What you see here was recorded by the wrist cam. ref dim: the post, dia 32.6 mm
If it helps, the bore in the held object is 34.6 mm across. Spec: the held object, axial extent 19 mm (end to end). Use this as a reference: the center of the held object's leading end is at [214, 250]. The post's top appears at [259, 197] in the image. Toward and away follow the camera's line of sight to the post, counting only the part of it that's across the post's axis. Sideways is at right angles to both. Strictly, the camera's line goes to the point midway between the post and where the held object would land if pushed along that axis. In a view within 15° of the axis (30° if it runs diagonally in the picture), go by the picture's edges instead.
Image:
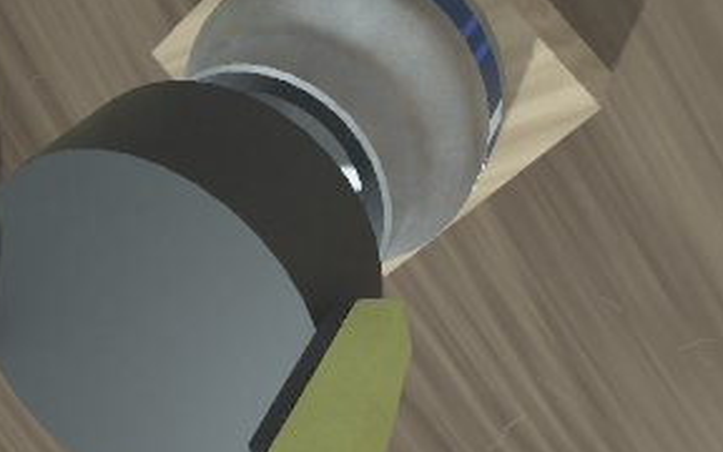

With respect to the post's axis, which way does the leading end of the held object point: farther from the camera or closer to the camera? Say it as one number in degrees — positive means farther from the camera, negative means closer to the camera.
0
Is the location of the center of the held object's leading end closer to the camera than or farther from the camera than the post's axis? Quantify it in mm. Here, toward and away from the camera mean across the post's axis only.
0.7 mm farther
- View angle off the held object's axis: 38°
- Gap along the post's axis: 12.6 mm
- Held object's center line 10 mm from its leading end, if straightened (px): [176, 295]
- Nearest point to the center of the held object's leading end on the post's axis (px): [217, 246]
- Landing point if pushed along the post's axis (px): [256, 201]
